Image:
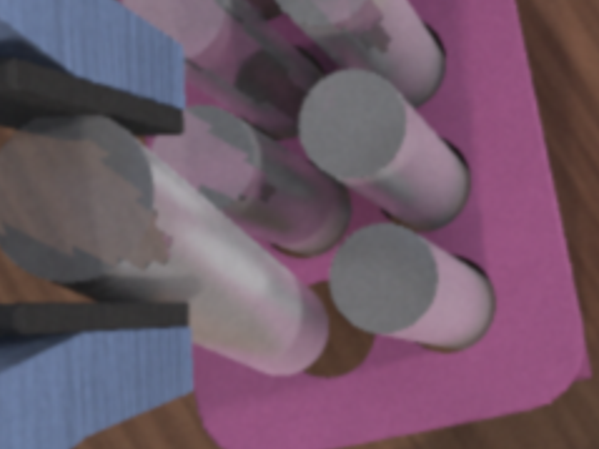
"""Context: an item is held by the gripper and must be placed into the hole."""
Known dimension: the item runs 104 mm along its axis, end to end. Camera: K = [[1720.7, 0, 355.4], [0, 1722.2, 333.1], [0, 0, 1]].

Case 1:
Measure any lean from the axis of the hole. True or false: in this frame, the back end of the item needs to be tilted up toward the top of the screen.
False
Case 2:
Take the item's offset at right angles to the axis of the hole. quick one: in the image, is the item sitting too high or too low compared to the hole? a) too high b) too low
b
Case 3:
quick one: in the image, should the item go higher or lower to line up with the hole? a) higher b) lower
a
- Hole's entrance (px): (327, 328)
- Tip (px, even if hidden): (282, 328)
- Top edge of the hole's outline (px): (327, 279)
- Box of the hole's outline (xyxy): [279, 280, 375, 378]
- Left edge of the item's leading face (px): (239, 328)
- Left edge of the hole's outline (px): (279, 329)
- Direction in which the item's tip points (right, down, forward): [0.11, 0.09, 0.99]
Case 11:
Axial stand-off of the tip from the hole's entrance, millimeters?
Unclear from nearly end-on: probably 19 to 45 mm. A look from the side would help.
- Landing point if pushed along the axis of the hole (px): (325, 335)
